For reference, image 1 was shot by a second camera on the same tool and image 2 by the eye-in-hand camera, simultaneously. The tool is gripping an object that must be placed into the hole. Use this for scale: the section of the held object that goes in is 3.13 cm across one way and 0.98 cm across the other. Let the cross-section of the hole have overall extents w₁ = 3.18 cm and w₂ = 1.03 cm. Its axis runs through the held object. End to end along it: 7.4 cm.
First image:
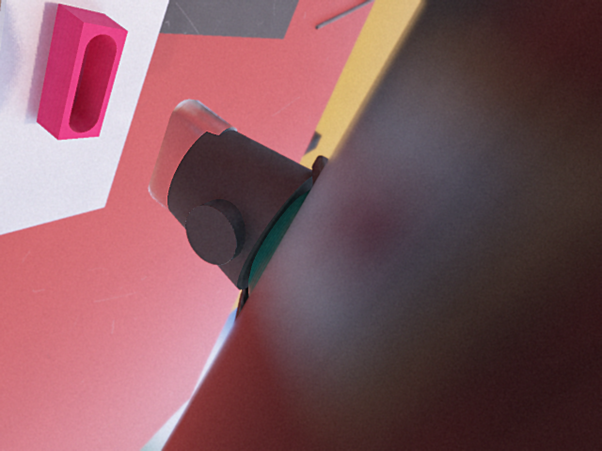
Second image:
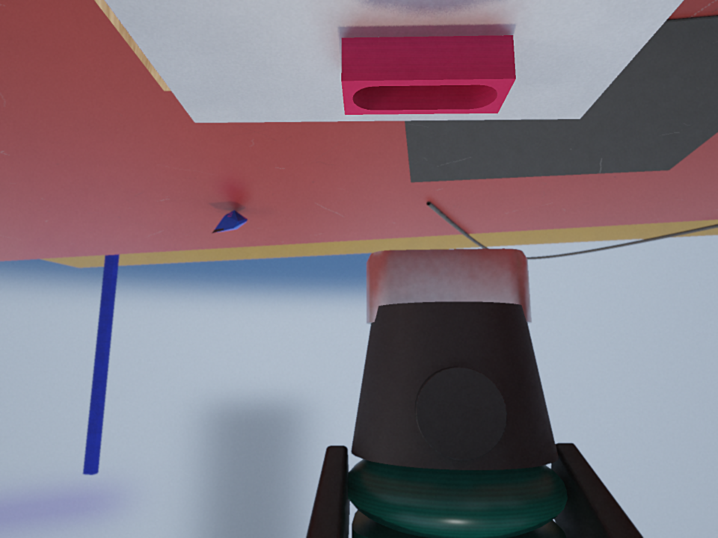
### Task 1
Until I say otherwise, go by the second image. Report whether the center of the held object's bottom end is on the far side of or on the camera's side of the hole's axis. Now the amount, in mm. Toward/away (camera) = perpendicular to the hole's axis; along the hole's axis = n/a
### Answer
4.2 mm to the camera's side
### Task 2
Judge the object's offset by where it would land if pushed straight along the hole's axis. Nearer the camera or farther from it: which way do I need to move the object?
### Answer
Farther from it.
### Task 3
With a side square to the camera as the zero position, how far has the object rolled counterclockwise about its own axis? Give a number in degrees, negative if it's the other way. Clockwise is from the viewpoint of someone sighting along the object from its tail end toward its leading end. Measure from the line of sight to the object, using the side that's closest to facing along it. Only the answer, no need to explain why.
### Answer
-6
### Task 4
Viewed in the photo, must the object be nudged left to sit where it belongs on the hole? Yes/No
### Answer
Yes
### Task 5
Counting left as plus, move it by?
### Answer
3.4 mm
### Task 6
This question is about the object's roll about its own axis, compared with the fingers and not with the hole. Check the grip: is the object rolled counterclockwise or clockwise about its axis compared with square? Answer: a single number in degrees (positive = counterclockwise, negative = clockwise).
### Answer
3
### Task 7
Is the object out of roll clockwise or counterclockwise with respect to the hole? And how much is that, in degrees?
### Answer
3° counterclockwise
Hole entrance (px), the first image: (92, 86)
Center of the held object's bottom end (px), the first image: (172, 149)
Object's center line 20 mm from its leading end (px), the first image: (227, 193)
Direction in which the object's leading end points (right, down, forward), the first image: [-0.77, -0.60, 0.19]
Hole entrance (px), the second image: (424, 98)
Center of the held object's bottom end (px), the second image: (445, 254)
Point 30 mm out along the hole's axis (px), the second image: (427, 229)
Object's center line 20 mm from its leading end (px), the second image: (448, 356)
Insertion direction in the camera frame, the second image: [0.00, -0.98, 0.19]
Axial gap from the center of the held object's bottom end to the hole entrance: 36.3 mm
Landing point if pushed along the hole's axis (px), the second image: (440, 86)
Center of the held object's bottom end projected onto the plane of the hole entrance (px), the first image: (80, 77)
